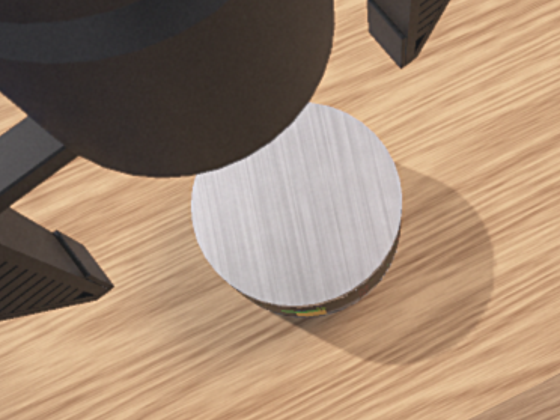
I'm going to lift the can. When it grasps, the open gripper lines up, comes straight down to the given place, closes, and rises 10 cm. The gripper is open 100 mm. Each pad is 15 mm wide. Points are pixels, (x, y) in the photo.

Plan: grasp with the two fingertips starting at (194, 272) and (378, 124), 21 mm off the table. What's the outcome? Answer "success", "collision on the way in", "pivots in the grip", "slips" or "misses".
success
